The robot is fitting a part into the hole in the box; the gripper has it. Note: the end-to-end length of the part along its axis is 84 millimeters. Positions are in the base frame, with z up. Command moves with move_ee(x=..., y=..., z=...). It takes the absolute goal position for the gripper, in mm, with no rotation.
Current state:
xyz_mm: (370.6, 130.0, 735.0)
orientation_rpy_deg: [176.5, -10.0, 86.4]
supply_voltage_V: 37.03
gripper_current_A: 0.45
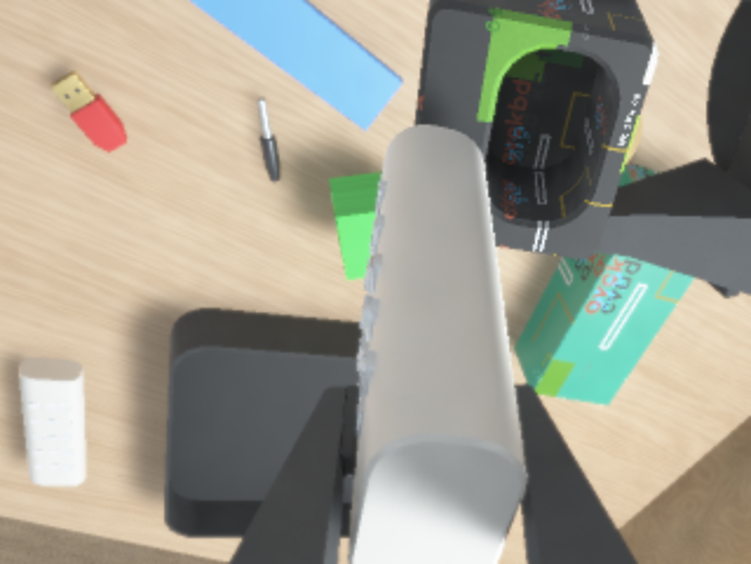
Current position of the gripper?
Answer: (370.6, 130.0, 735.0)

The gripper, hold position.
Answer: move_ee(x=370.6, y=130.0, z=735.0)
